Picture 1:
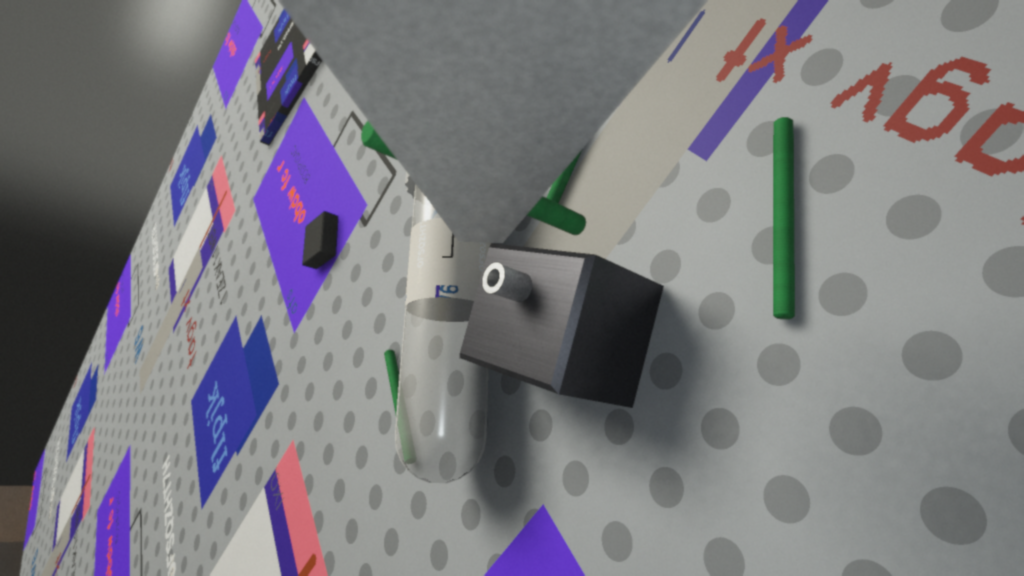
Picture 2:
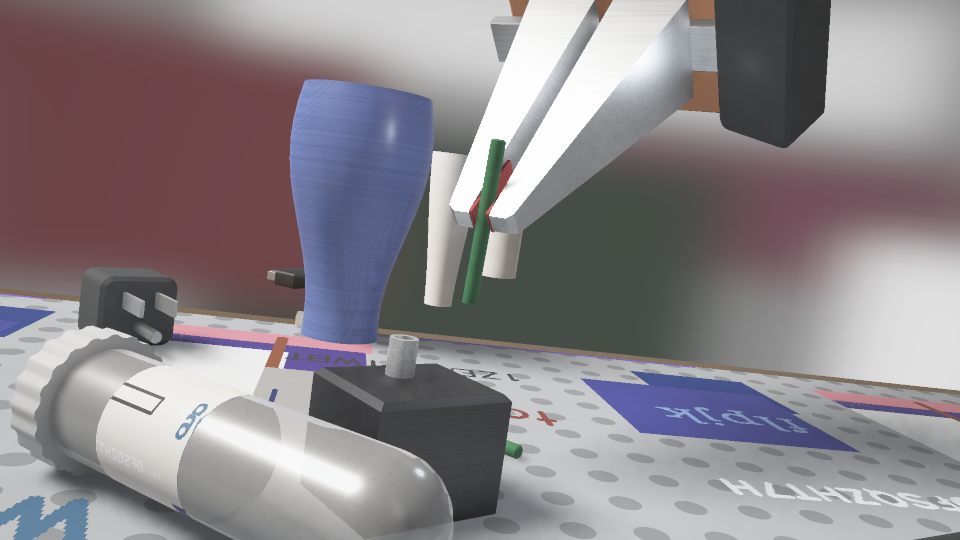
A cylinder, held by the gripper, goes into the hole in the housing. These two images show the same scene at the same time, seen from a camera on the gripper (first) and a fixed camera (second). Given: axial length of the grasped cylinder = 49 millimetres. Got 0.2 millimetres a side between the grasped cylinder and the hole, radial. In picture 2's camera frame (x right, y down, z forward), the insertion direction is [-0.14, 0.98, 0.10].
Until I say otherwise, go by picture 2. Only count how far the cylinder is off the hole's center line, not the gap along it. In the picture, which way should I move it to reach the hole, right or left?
left
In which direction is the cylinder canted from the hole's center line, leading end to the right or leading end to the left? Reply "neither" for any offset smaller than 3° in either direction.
neither
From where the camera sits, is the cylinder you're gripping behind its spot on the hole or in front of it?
Behind
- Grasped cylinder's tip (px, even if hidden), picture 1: x=578, y=225
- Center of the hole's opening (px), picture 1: x=493, y=277
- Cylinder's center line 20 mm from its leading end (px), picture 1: x=508, y=193
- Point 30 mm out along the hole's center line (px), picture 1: x=389, y=241
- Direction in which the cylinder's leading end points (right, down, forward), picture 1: [0.70, 0.21, 0.68]
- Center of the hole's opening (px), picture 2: x=404, y=337
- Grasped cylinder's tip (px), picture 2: x=469, y=304
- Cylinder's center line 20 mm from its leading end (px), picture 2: x=481, y=237
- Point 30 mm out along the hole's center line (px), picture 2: x=419, y=222
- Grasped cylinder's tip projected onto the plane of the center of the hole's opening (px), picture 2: x=466, y=326
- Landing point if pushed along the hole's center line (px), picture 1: x=599, y=235
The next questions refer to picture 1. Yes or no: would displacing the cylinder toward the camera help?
No
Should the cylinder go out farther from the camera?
Yes
